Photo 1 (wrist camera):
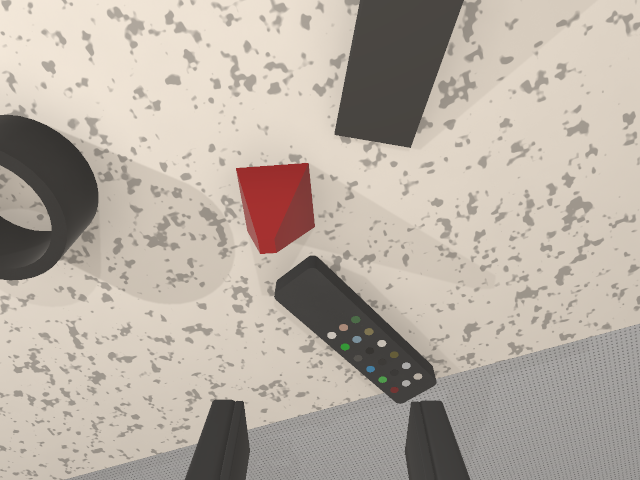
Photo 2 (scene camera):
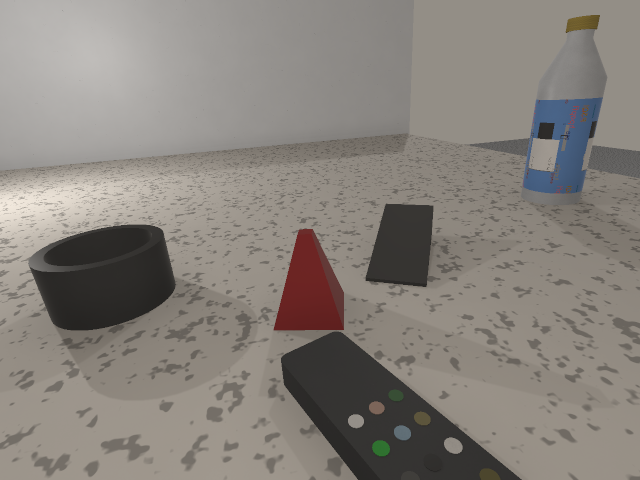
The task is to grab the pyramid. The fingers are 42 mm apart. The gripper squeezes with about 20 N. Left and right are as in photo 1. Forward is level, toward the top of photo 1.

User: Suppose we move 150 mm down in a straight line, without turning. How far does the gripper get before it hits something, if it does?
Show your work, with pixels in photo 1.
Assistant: Path of the gripper's tip: (327, 426) to (326, 186)
Height above the table: 218 mm to 68 mm
Nothing is in the way.
Answer: All the way
